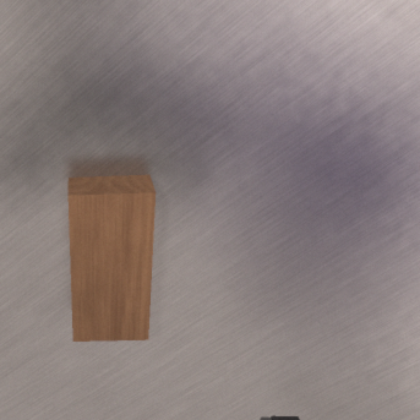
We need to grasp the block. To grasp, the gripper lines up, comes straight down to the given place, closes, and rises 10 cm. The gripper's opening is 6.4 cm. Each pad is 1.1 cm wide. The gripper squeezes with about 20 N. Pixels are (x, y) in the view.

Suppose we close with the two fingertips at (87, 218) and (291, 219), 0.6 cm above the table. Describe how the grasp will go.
A finger hits the block on the way in.
